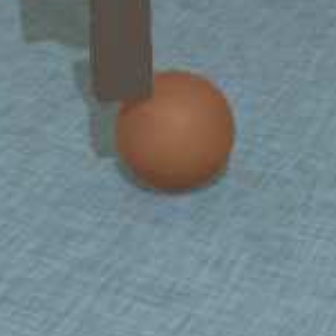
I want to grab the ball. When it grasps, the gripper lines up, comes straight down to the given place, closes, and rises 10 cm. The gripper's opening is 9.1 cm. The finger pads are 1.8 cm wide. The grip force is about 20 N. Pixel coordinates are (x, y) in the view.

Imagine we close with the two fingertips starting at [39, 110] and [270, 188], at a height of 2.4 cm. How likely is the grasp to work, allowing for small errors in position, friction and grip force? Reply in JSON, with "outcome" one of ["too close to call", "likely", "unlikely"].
{"outcome": "too close to call"}
